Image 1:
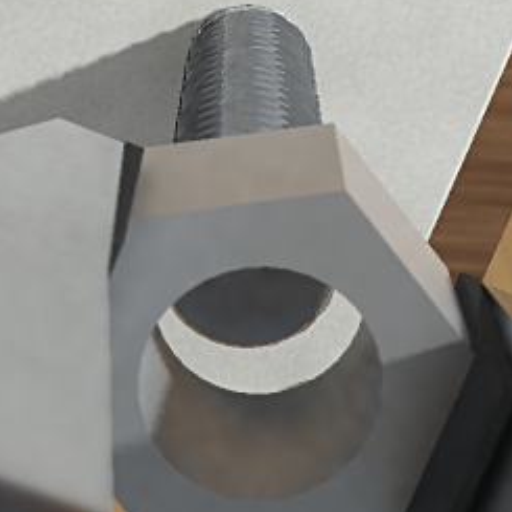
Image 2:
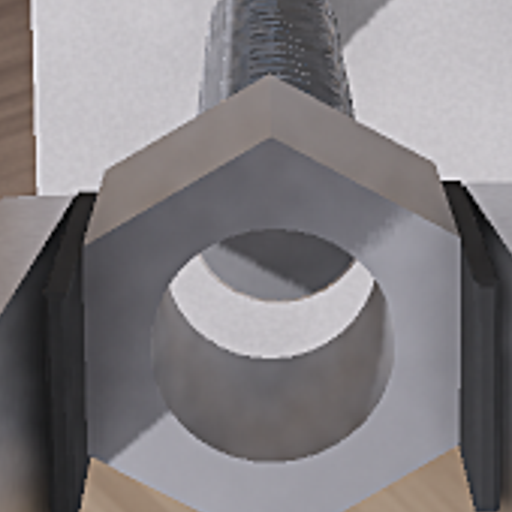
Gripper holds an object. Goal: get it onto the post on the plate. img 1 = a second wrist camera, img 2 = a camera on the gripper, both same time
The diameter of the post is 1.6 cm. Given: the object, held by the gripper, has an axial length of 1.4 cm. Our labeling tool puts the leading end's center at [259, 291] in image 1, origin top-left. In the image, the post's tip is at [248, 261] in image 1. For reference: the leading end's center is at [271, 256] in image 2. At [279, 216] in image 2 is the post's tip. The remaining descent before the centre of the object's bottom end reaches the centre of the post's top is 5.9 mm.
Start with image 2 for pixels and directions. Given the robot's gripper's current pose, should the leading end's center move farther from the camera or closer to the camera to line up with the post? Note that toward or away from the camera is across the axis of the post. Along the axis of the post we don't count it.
closer
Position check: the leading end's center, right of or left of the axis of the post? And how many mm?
0.7 mm left
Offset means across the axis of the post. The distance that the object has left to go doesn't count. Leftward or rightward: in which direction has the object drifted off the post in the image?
Leftward
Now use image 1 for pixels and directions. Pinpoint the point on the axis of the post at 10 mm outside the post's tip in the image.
[248, 321]
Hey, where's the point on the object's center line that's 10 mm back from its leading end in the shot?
[260, 357]
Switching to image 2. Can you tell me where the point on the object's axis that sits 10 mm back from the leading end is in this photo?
[272, 320]
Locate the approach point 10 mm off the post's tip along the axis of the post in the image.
[281, 272]
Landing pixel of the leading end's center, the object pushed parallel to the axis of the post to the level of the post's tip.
[270, 224]
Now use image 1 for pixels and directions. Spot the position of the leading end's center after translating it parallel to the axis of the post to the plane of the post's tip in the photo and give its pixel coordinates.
[259, 258]
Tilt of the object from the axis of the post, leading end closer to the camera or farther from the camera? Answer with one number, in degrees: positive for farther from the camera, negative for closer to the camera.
0
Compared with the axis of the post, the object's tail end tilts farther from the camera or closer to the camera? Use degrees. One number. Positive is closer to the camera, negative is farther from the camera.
0
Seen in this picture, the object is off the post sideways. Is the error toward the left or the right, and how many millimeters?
Toward the right, 0.9 mm
